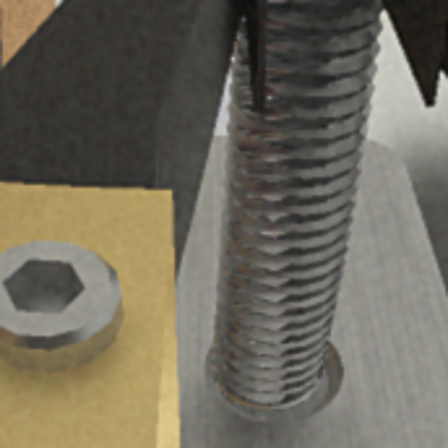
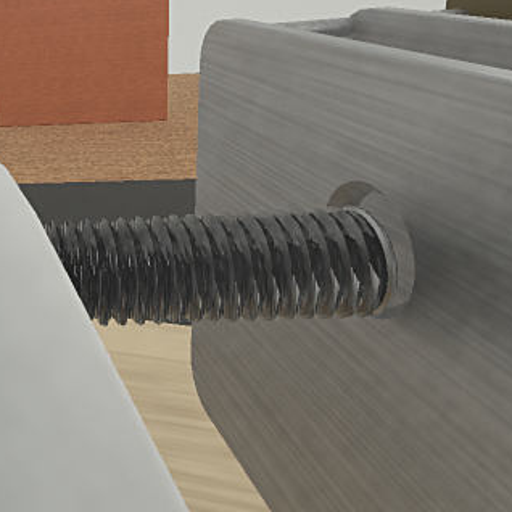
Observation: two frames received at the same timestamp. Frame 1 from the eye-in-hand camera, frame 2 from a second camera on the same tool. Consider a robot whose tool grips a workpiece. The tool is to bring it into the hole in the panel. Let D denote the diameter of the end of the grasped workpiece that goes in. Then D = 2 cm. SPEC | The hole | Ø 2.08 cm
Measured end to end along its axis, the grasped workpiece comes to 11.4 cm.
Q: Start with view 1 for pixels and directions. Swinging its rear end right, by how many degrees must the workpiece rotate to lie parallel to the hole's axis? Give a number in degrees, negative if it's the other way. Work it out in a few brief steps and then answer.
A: Tip at (266, 372)
50 mm back along its center line: (294, 151)
If it were straight, that would be at (297, 163)
The difference has a component of 4.3 px left
At about 7.1 px/mm, that's 4.3 / 7.1 = 0.6 mm
Its rear end leans asin(0.6 / 50) = 1° that way, so its tip points right
=> +1

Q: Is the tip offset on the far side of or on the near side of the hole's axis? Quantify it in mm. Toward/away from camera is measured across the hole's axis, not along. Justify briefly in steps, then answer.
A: View 1: tip at (266, 372), hole at (274, 368)
View 2: tip at (364, 260), hole at (364, 248)
Let g be the gap along the axis, d the offset away from view 1's camera, and s the offset to the right in view 1
s ≈ -1.2 mm
In view 1 it looks -0.9 mm out along the axis: 0.6 g + 0.8 d + 0.01 s = -0.9
In view 2 it looks 0.3 mm out along the axis: 0.85 g + 0.42 d - 0.32 s = 0.3
Solving: g = 0.7 mm, d = -1.6 mm
=> 1.6 mm to the near side

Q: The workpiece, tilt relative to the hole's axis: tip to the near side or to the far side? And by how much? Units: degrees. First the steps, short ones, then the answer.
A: Tip at (266, 372)
50 mm back along its center line: (294, 151)
If it were straight, that would be at (297, 163)
The difference has a component of 12.3 px to the far side
At about 4.32 px/mm, that's 12.3 / 4.32 = 2.8 mm
Its rear end leans asin(2.8 / 50) = 3° that way, so its tip points to the near side
=> 3° to the near side
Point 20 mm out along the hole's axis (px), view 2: (253, 256)
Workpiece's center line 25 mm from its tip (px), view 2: (222, 266)
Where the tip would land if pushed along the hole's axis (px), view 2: (368, 259)
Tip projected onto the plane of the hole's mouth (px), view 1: (266, 374)
